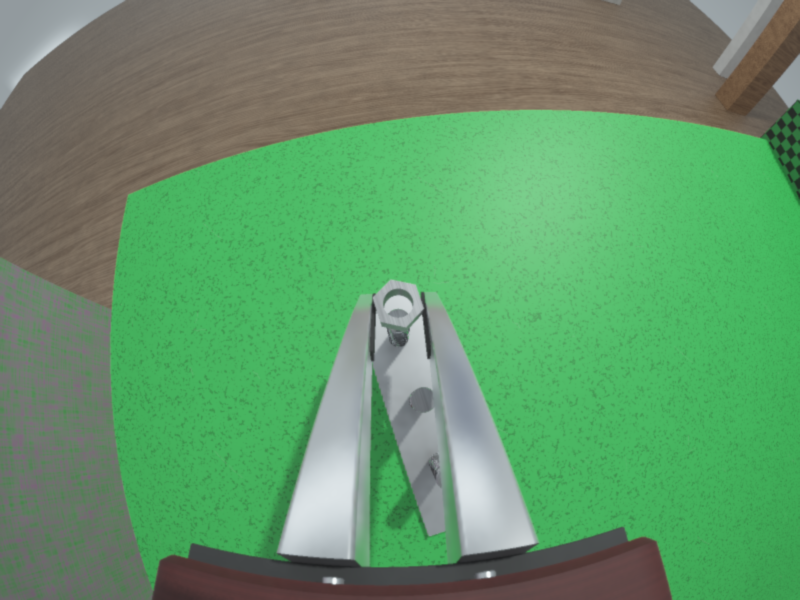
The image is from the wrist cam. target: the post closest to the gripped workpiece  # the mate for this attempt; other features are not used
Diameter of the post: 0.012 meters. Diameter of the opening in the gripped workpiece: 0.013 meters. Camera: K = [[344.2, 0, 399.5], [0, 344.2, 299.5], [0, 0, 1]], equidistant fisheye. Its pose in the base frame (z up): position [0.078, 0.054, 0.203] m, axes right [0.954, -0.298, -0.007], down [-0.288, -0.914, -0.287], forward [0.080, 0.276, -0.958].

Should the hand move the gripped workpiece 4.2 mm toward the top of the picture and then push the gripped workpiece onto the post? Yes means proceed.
No. That move goes the wrong way. Move the gripped workpiece 4.2 mm toward the bottom of the picture. Then slide it straight on.
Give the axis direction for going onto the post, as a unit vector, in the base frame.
[0.00, 0.00, -1.00]
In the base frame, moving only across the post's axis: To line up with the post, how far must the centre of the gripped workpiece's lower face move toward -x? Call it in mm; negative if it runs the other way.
1.5
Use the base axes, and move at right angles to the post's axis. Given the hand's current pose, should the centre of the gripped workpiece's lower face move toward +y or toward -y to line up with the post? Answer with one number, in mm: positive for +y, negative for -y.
-4.0
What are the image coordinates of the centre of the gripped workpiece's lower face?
[398, 309]
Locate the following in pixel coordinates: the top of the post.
[398, 320]
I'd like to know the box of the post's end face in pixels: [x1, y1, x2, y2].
[385, 308, 410, 332]
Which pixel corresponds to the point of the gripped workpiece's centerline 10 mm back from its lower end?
[398, 303]
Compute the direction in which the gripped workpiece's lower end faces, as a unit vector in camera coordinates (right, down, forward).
[0.01, 0.29, 0.96]
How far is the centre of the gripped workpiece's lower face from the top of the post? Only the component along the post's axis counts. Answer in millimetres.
Can't tell exactly from nearly end-on: probably 0 to 15 mm. A look from the side would settle it.
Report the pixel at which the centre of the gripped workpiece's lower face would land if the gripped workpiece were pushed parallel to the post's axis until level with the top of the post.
[398, 311]
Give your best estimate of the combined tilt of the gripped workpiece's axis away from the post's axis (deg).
0
